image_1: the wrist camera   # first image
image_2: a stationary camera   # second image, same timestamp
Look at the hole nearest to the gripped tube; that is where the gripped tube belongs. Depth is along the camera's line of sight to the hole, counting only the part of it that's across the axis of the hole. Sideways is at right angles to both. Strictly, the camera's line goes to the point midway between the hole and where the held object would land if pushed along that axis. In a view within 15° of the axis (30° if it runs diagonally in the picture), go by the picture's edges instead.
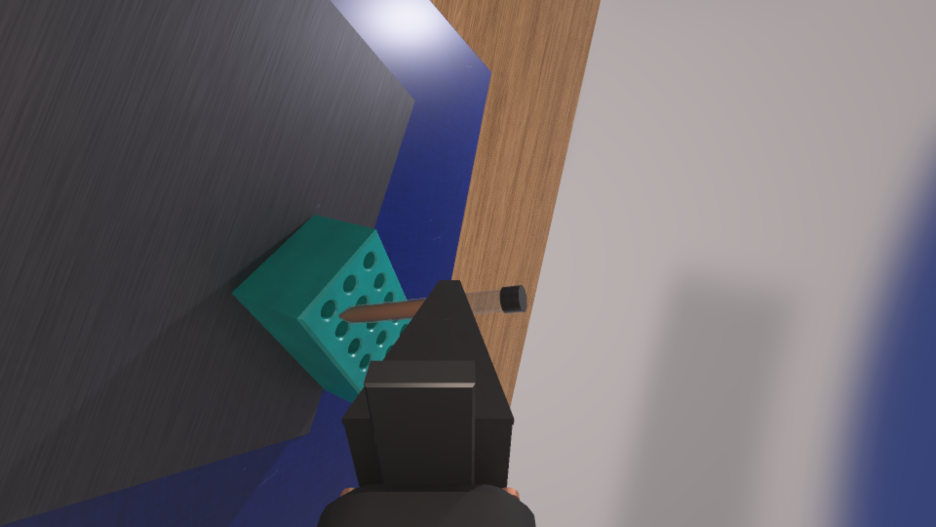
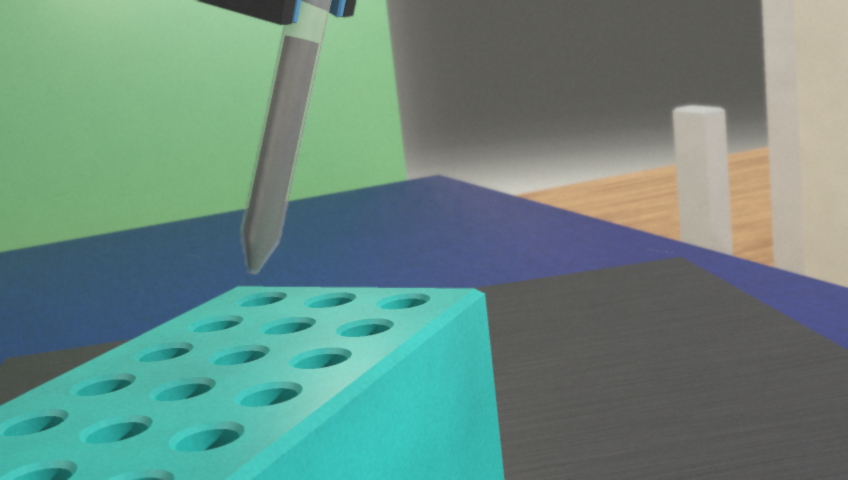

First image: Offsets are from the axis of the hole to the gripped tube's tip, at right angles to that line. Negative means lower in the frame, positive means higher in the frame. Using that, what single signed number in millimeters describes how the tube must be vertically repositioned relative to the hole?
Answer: +0.9 mm

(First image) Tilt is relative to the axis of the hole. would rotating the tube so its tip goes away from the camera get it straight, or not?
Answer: no

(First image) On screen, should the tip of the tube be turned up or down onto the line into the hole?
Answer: up

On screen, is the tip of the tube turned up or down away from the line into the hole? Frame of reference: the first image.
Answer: down

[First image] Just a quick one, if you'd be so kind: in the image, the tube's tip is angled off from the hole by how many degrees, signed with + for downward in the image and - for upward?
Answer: +19°
